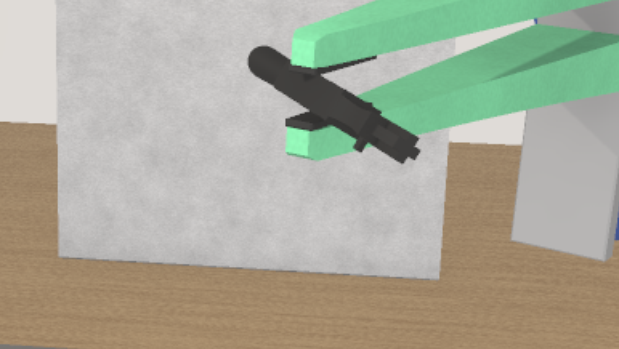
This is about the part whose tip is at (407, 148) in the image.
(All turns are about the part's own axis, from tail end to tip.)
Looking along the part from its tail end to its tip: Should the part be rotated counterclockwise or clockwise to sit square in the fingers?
clockwise
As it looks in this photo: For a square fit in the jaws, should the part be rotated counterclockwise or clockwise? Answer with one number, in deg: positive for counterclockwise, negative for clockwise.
30
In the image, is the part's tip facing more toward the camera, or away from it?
toward
